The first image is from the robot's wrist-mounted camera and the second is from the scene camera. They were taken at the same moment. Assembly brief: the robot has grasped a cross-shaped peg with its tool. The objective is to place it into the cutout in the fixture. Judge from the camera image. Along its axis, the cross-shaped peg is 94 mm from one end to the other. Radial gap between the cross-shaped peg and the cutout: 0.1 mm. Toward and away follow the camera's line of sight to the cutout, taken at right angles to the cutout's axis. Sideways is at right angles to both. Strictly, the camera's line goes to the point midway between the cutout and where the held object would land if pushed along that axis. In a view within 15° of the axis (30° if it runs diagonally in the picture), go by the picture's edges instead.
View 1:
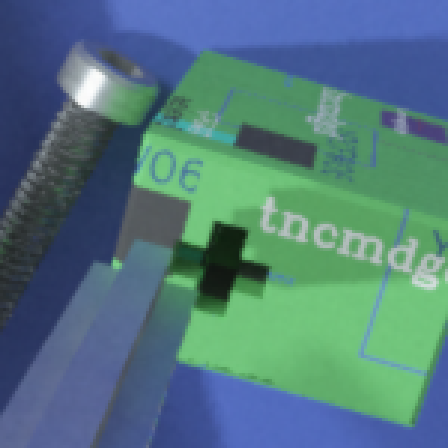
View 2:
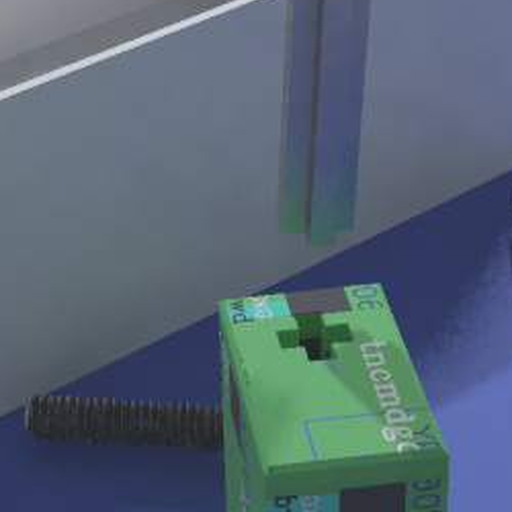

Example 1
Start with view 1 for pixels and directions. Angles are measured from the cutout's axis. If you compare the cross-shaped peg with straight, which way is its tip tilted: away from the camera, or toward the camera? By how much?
Away from the camera, 3 degrees
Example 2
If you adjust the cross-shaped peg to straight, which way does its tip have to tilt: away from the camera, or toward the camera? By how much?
Toward the camera, 3 degrees
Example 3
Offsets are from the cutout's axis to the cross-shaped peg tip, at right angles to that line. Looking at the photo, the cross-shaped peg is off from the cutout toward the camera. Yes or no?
Yes
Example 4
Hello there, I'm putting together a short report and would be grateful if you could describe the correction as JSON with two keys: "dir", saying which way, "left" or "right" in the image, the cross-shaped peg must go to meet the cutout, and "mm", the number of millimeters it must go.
{"dir": "right", "mm": 8}
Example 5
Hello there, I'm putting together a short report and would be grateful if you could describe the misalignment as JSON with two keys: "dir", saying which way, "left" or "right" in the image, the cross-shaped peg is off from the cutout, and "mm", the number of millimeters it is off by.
{"dir": "left", "mm": 8}
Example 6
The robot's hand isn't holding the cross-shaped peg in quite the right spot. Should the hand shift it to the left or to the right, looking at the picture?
It should shift it to the right.
